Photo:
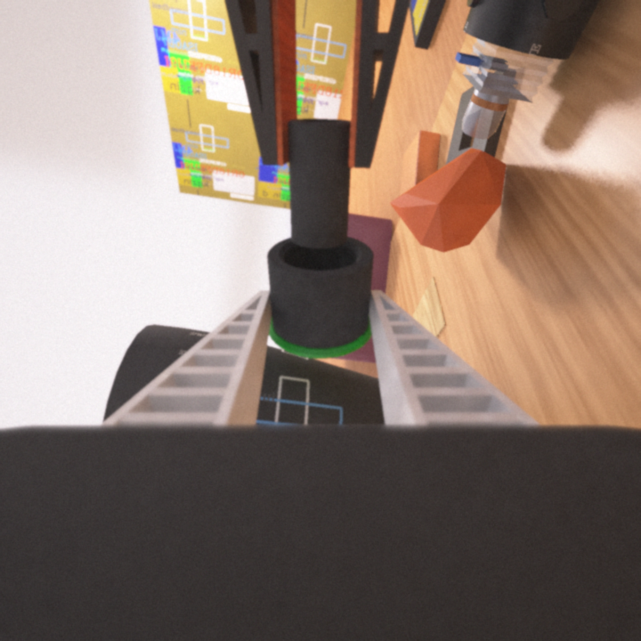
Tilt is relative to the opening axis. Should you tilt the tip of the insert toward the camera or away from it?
away

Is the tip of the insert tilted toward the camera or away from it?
toward

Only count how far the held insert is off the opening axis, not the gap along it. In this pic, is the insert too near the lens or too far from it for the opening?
Too far

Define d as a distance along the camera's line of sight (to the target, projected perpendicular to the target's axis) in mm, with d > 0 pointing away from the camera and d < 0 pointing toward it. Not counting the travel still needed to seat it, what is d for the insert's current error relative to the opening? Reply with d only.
4

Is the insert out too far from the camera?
Yes
